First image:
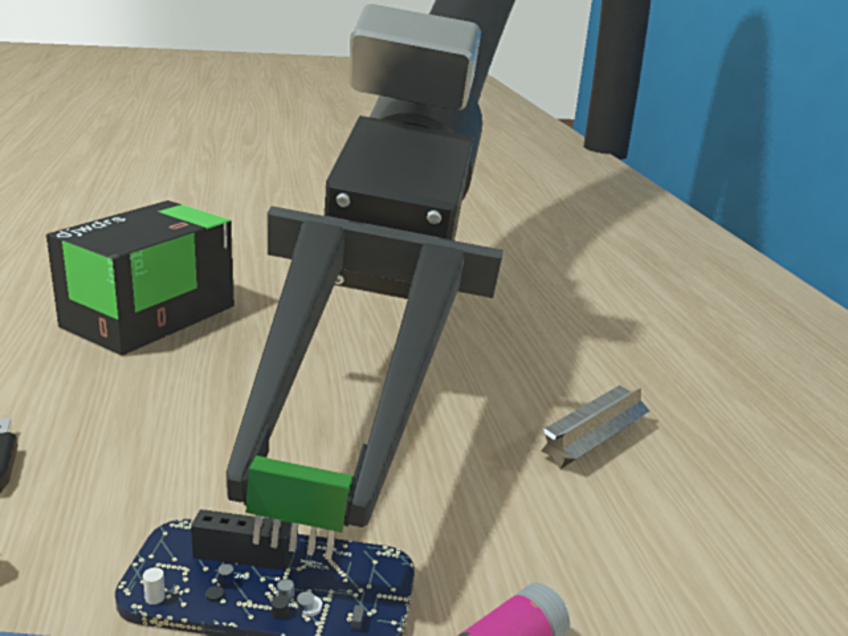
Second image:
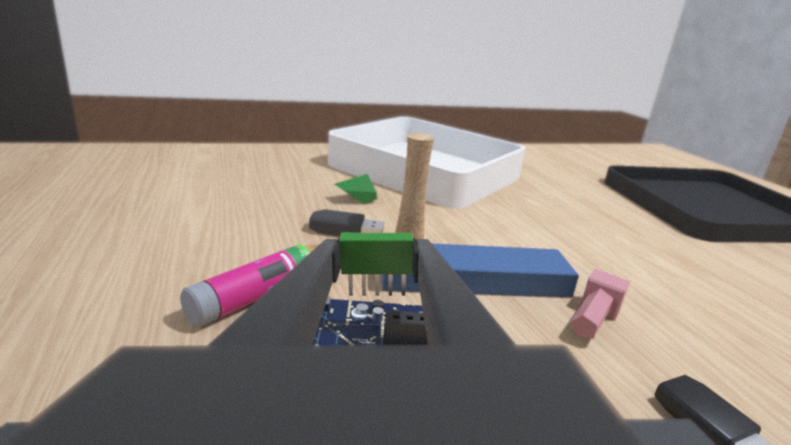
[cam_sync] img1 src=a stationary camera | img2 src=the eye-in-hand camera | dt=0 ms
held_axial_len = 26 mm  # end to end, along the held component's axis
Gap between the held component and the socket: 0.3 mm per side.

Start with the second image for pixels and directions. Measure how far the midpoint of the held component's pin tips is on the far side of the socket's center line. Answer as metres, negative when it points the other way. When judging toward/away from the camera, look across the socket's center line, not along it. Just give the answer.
0.0088

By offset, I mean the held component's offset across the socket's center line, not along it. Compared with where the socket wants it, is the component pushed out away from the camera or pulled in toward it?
Pushed out

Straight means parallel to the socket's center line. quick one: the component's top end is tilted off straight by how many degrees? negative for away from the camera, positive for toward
+3°
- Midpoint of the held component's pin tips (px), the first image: (292, 549)
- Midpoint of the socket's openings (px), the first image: (242, 522)
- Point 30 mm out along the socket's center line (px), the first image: (239, 435)
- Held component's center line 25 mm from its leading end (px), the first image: (301, 474)
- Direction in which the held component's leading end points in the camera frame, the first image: [-0.16, 0.90, 0.39]
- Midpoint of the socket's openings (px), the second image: (423, 318)
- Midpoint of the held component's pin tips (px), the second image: (377, 294)
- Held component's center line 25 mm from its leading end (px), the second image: (376, 238)
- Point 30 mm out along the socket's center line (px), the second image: (433, 247)
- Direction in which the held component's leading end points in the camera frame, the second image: [-0.01, 0.90, 0.44]
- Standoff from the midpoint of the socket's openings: 0.0020 m
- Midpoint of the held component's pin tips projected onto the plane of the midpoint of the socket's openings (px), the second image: (376, 299)
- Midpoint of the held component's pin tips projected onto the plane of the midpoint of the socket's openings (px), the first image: (292, 555)
